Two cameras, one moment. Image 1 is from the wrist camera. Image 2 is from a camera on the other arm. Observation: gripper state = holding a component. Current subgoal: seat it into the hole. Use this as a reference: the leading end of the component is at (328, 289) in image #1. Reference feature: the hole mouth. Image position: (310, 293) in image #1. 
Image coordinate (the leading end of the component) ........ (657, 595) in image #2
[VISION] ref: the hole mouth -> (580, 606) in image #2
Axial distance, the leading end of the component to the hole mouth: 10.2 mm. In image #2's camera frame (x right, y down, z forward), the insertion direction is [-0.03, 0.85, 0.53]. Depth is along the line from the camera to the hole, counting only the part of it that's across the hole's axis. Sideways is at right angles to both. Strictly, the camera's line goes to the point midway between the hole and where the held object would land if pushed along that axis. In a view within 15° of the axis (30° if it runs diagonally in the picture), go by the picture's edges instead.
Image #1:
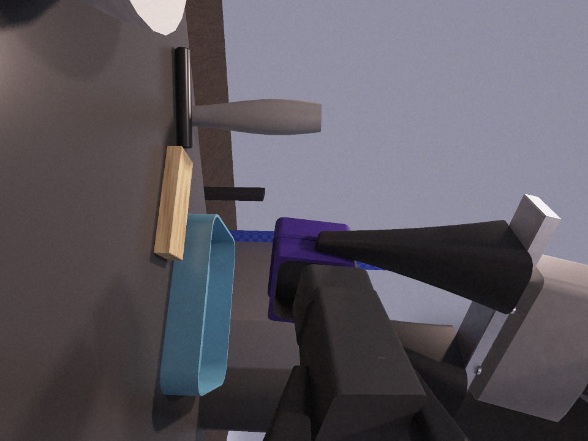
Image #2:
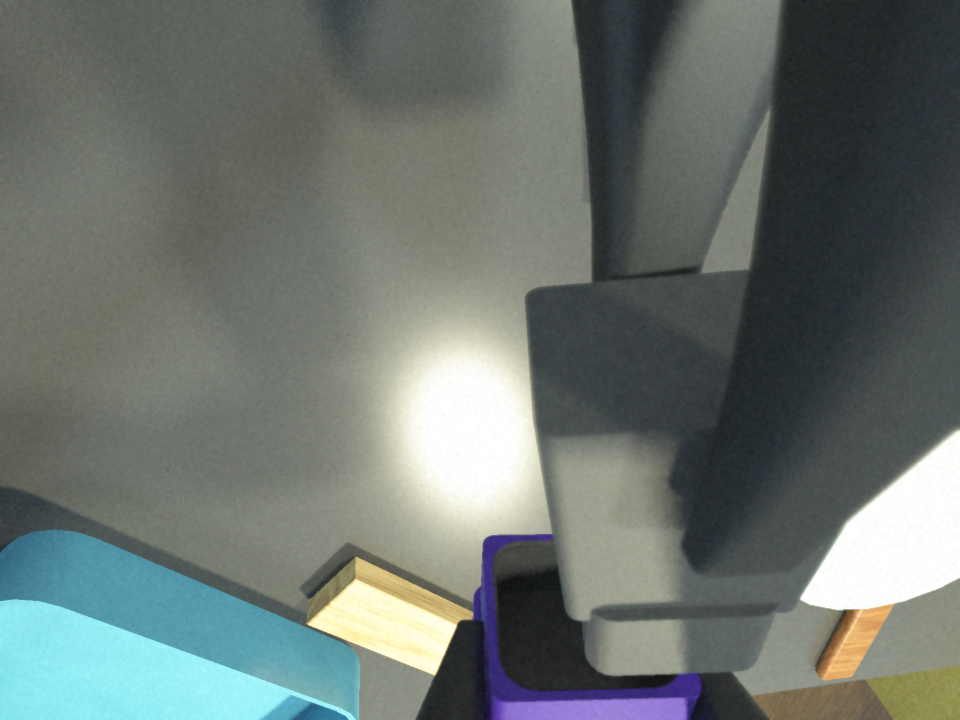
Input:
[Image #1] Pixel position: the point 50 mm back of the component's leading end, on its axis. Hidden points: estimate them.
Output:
(359, 415)
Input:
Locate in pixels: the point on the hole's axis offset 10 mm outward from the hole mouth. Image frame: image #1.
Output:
(310, 308)
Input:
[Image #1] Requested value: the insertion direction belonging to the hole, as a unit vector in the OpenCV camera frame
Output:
[0.02, -0.44, 0.90]
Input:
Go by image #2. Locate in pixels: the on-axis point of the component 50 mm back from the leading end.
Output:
(690, 369)
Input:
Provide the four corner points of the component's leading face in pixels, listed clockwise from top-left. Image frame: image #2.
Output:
(574, 534), (714, 527), (758, 670), (591, 675)
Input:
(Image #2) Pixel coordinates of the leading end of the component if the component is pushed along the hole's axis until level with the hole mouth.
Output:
(647, 633)
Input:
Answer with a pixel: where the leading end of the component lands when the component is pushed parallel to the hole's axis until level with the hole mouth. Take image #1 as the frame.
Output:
(327, 274)
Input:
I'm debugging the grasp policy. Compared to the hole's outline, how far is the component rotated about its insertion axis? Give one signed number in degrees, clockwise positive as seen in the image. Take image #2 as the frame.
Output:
4°
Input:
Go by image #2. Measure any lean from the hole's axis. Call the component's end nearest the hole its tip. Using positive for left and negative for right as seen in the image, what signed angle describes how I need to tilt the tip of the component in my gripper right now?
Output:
4°
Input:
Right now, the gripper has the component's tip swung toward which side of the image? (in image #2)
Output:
Right
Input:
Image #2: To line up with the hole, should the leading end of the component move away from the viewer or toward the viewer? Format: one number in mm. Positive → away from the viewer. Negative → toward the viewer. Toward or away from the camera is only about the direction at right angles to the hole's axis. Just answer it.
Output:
1.1
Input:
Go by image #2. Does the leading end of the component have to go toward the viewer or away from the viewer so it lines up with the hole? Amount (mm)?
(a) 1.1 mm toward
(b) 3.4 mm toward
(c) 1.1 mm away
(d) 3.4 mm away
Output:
c
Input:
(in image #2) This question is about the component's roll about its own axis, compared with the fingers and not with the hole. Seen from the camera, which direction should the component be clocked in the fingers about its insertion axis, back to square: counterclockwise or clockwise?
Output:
counterclockwise
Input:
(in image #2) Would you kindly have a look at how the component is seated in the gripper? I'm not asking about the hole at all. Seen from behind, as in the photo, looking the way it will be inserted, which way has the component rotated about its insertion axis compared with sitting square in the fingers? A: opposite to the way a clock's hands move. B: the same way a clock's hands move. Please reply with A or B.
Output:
B
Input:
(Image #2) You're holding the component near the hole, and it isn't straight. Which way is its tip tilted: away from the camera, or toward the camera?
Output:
away
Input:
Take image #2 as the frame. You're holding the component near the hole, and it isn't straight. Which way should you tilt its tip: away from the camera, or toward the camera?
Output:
toward
